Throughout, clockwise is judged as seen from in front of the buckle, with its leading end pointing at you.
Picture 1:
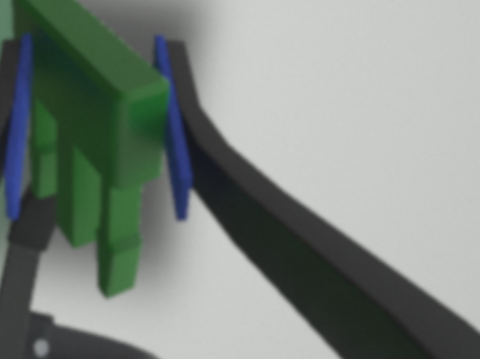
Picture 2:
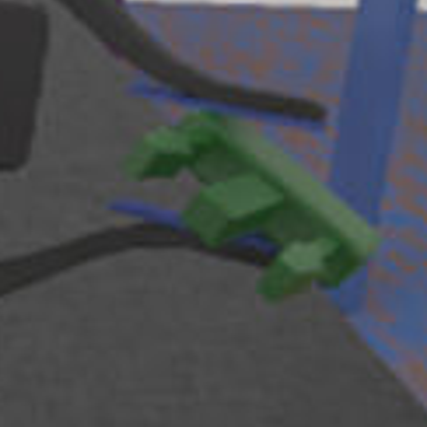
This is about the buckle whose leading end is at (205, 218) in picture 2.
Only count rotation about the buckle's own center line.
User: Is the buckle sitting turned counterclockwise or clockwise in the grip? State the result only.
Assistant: clockwise
